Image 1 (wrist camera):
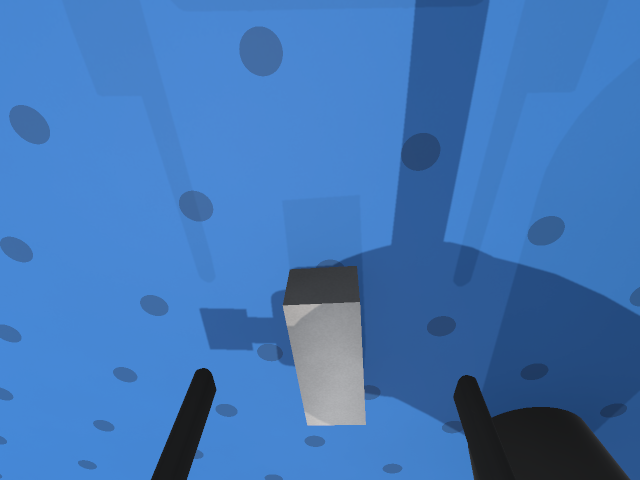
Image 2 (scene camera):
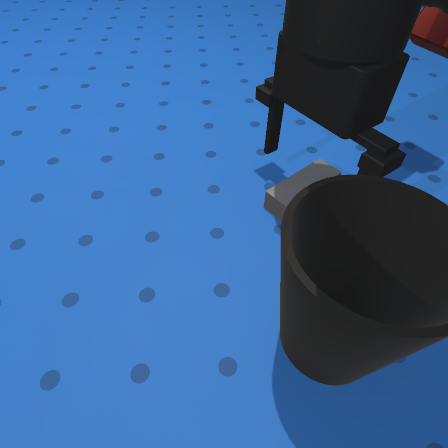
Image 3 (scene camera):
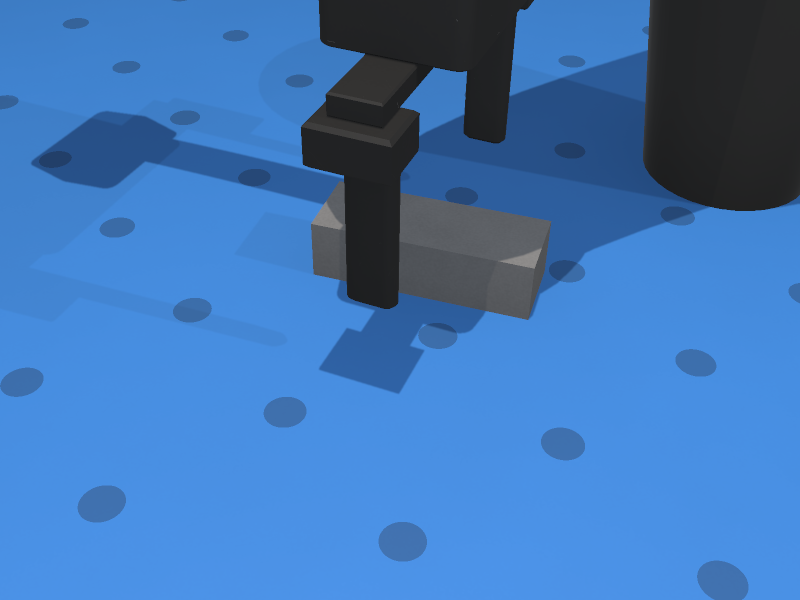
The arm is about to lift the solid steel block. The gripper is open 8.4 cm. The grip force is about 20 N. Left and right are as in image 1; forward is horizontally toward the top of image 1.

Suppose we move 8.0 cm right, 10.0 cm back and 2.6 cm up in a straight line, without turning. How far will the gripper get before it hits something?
About 3.7 cm
